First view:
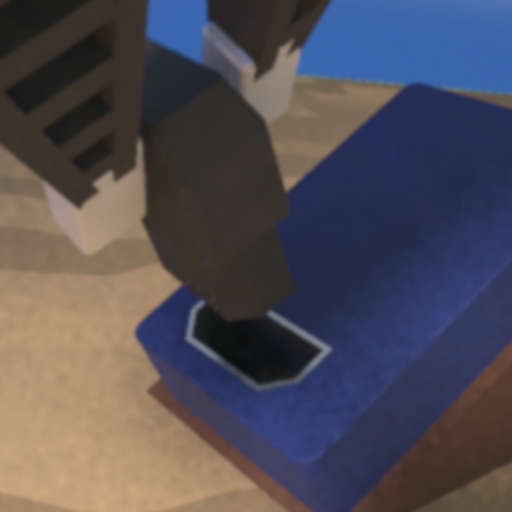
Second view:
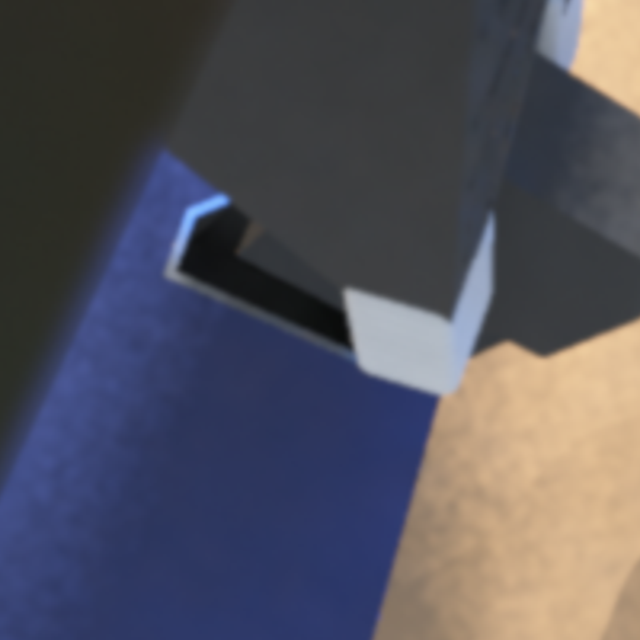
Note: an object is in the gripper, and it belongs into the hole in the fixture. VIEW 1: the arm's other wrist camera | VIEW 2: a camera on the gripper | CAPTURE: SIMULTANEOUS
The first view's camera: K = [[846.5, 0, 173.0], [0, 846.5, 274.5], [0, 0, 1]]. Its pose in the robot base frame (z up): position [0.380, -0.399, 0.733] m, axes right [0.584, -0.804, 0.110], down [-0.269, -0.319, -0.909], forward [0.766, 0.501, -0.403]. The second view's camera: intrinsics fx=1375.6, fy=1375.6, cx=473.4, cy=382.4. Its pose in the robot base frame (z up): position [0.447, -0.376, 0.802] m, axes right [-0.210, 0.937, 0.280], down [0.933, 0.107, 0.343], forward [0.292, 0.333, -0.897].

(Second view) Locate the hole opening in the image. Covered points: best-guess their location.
(297, 275)
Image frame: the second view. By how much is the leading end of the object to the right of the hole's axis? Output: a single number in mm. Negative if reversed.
1.8
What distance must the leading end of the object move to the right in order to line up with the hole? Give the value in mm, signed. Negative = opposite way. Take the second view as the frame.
-1.8
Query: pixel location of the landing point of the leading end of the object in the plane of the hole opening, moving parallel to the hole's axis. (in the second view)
(314, 298)
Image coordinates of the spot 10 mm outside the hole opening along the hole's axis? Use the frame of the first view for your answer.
(225, 293)
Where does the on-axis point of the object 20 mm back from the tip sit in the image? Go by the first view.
(177, 167)
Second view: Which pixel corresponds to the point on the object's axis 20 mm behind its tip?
(465, 199)
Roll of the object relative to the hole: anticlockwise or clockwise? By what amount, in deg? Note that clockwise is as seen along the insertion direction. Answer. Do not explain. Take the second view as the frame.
clockwise, 4°
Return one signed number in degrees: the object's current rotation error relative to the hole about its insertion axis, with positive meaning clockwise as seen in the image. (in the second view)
4
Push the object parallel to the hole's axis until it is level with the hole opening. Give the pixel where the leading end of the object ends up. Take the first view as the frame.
(243, 325)
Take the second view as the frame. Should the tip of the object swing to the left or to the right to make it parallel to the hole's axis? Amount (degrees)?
left, 3°
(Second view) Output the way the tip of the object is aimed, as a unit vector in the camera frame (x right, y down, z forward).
[-0.45, 0.19, 0.87]
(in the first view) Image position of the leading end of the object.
(219, 274)
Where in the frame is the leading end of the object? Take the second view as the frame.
(365, 267)
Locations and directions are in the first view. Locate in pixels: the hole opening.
(247, 338)
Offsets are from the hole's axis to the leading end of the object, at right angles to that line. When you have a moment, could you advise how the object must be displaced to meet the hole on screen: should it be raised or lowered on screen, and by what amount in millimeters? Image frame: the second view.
Raised, 2.0 mm
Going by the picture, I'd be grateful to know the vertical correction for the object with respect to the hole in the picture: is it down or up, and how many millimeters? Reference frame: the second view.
Up, 2.0 mm
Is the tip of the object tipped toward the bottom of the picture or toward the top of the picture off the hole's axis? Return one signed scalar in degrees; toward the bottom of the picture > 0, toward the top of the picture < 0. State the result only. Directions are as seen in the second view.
-1
